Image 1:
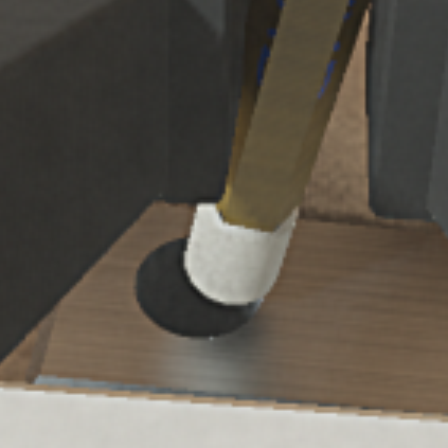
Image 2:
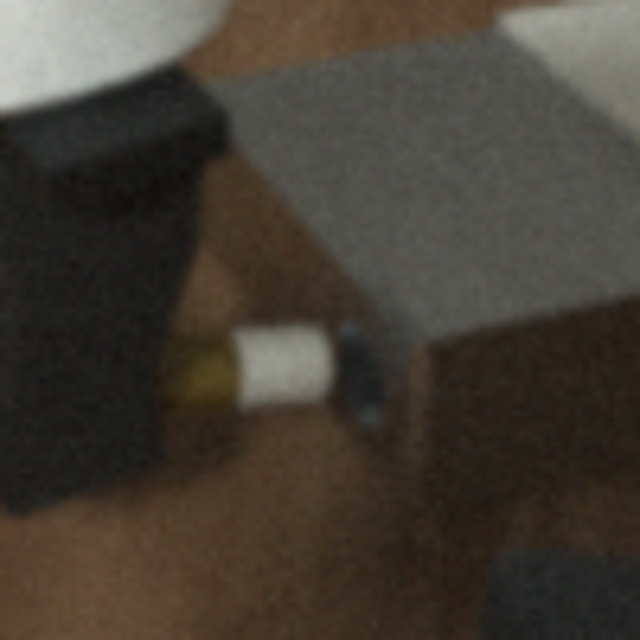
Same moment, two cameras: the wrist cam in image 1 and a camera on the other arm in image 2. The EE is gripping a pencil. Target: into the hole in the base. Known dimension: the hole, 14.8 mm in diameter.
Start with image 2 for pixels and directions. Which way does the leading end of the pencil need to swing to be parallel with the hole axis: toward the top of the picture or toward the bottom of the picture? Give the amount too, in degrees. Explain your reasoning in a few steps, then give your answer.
Leading end at (322, 363)
20 mm back along its center line: (182, 372)
If it were straight, that would be at (186, 395)
The difference has a component of 23.3 px toward the top of the picture
At about 7.44 px/mm, that's 23.3 / 7.44 = 3.1 mm
Its tail end leans asin(3.1 / 20) = 9° that way, so its leading end points toward the bottom of the picture
Answer: 9° up
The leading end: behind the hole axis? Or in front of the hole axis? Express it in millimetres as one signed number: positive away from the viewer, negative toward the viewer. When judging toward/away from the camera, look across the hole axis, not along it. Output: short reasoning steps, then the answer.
Image 2: leading end at (322, 363), hole at (360, 374)
Image 1: leading end at (230, 267), hole at (199, 284)
Let g be the gap along the axis, d the offset away from image 2's camera, and s the offset downward in image 2
s ≈ -2.7 mm
In image 2 it looks 4.7 mm out along the axis: 0.93 g + 0.36 d = 4.7
In image 1 it looks 3.3 mm across the axis (right is positive): 0.81 d - 0.59 s = 3.3
Solving: g = 4.2 mm, d = 2.1 mm
Answer: 2.1
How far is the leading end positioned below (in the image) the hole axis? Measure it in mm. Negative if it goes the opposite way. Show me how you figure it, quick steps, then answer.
Leading end at (322, 363), hole at (360, 374)
Gap along the axis ≈ 4.3 mm
Pushed straight in, it lands at (350, 356)
Its miss has a component of 19.8 px toward the top of the picture
Scale that way ≈ 7.3 px/mm
Offset = 19.8 / 7.3 = 2.7 mm
Answer: -2.7
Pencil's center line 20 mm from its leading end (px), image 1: (265, 149)
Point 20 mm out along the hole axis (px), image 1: (213, 151)
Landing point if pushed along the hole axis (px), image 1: (227, 294)
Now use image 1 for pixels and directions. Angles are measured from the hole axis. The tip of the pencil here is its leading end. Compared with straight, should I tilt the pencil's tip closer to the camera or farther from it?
Closer to the camera.
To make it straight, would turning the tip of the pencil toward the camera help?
Yes
